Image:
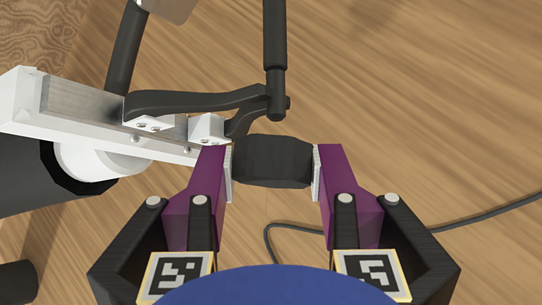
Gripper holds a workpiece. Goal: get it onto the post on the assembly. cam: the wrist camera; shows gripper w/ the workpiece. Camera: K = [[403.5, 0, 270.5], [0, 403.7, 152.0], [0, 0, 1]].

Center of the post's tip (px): (276, 120)
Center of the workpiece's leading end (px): (274, 143)
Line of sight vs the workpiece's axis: 76.9°
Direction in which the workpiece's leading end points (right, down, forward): [0.10, -0.97, 0.21]
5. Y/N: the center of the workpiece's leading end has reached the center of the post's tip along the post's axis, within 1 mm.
No
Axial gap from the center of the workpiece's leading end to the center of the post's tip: 10 mm
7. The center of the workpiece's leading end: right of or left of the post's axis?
Left
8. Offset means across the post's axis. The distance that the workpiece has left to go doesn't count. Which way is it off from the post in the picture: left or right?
Left
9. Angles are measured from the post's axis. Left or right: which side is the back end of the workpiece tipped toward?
Left
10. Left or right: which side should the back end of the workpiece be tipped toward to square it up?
Right
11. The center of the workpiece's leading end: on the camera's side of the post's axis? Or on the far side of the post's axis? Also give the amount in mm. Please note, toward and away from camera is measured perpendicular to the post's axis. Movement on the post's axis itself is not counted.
Camera's side, 1 mm
